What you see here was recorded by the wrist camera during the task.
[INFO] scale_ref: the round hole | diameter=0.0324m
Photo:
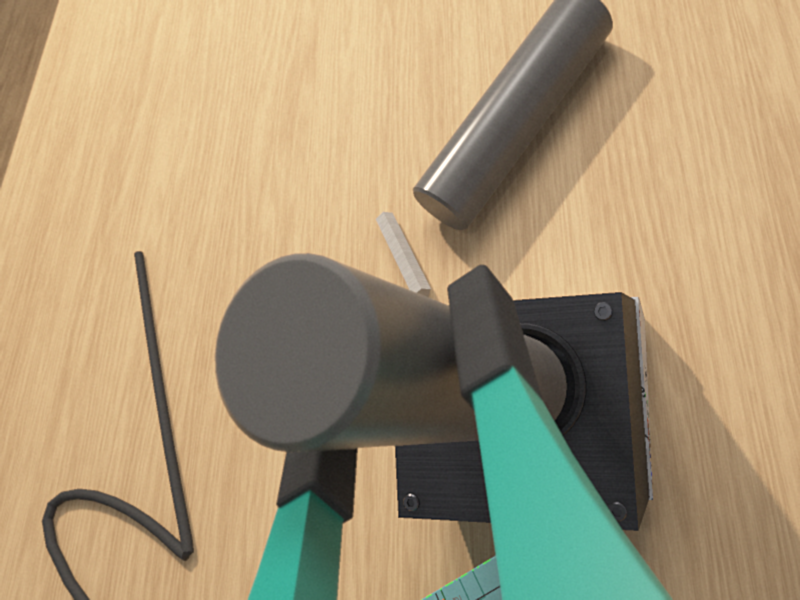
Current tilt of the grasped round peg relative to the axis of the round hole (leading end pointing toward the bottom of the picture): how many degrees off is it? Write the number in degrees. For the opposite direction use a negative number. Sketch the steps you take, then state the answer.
Leading end at (516, 386)
50 mm back along its center line: (455, 376)
If it were straight, that would be at (465, 399)
The difference has a component of 22.9 px toward the top of the picture
At about 4.22 px/mm, that's 22.9 / 4.22 = 5.4 mm
Its back end leans asin(5.4 / 50) = 6° that way, so its leading end points toward the bottom of the picture
Final answer: 6

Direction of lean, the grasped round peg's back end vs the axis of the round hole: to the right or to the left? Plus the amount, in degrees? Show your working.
Leading end at (516, 386)
50 mm back along its center line: (455, 376)
If it were straight, that would be at (465, 399)
The difference has a component of 10.1 px to the left
At about 3.99 px/mm, that's 10.1 / 3.99 = 2.5 mm
Its back end leans asin(2.5 / 50) = 3° that way, so its leading end points to the right
Final answer: left, 3 degrees

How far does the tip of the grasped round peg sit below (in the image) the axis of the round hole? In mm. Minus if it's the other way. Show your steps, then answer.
Leading end at (516, 386), round hole at (521, 385)
Gap along the axis ≈ 5.7 mm
Pushed straight in, it lands at (521, 385)
Its miss has a component of 0.3 px toward the top of the picture
Scale that way ≈ 3.24 px/mm
Offset = 0.3 / 3.24 = 0.1 mm
Final answer: -0.1
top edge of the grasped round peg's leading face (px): (517, 340)
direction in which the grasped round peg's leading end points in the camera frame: [0.44, 0.16, 0.88]
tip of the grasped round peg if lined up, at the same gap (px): (516, 386)
